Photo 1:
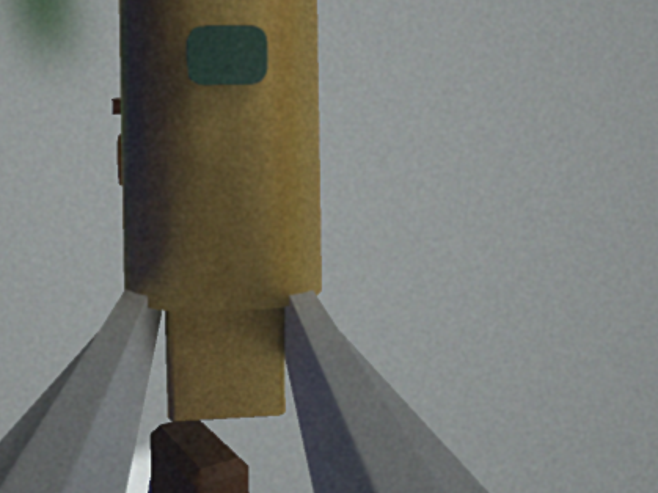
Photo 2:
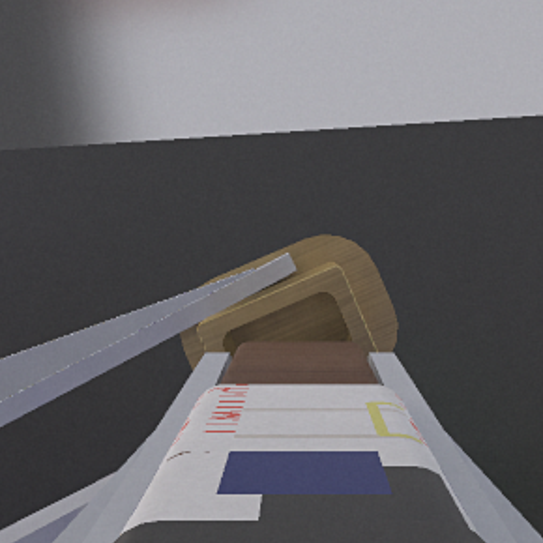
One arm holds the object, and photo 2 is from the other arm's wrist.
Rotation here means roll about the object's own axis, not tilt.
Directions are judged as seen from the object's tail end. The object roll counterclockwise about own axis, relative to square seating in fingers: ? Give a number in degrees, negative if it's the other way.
4

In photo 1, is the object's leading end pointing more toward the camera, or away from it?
Away

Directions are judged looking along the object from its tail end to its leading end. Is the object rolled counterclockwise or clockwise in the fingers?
Counterclockwise

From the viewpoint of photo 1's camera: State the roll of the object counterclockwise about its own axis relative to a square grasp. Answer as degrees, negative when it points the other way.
4
